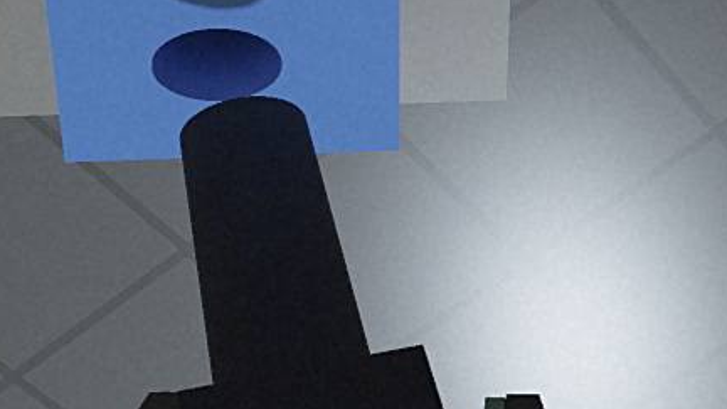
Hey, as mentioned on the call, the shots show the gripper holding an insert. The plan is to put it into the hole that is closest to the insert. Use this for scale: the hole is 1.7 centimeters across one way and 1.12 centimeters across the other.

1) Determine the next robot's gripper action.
Swing the insert's tail end 9 deg to the left, pivoting on its tip. Roll it 2 deg clockwise, as seen from its tail end. Move the insert 4.1 mm to the left and 1.3 mm nearer to the camera. Then push it straight in.
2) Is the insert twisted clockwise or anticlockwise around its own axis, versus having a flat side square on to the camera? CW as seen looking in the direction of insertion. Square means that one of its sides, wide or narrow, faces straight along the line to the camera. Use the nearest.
Clockwise
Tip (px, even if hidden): (243, 127)
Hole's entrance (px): (217, 65)
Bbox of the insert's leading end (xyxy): [185, 98, 299, 155]
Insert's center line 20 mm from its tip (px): (262, 224)
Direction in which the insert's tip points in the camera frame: [-0.26, -0.45, 0.86]
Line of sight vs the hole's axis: 32 deg
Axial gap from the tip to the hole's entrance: 11.9 mm
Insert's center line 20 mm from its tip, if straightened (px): (234, 226)
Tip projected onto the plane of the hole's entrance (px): (247, 76)
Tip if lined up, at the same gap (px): (210, 115)
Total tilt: 9 deg
